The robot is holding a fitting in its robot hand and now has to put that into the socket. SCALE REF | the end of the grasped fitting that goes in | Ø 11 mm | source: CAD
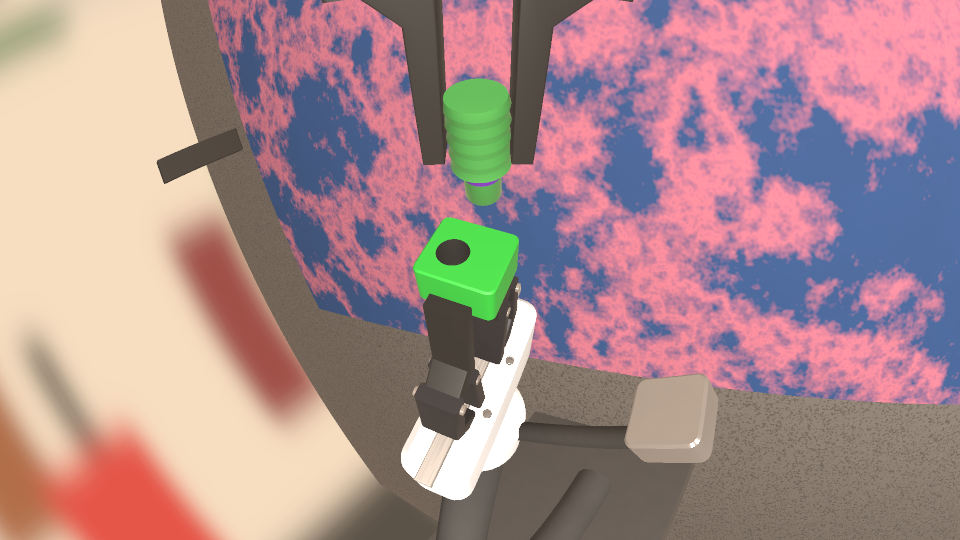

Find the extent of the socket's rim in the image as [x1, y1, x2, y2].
[435, 239, 470, 265]

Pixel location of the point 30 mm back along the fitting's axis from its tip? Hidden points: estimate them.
(477, 112)

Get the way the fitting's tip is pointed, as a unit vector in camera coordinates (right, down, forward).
[0.07, 0.54, 0.84]

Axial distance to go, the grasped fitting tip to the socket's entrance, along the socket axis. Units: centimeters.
2.1 cm

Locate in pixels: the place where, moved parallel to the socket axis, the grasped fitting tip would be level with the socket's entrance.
(484, 239)

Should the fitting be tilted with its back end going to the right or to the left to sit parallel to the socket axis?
right

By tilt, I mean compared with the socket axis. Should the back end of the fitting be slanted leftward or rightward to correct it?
It should be slanted rightward.

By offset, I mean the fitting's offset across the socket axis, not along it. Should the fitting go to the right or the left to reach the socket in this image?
The left

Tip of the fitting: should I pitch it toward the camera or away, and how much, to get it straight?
Toward, 5°

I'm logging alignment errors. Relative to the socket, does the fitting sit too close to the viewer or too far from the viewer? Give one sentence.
It sits too far from the viewer.
